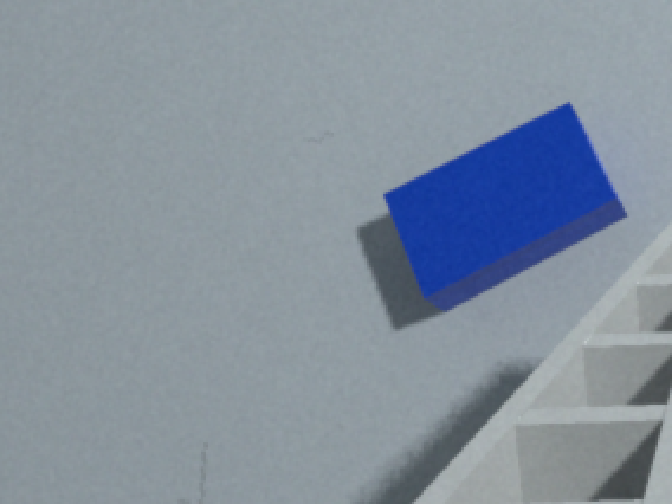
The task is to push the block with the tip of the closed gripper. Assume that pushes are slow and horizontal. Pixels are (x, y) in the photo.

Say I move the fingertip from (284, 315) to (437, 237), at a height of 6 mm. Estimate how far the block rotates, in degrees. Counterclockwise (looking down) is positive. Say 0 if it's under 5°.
0
